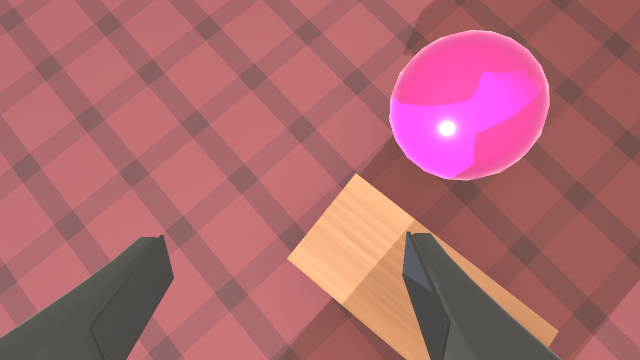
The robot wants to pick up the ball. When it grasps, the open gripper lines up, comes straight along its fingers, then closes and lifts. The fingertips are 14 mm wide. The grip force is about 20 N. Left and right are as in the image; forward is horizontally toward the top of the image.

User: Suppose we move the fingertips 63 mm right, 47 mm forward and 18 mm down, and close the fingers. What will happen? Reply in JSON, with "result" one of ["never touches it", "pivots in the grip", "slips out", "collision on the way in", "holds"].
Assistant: {"result": "slips out"}
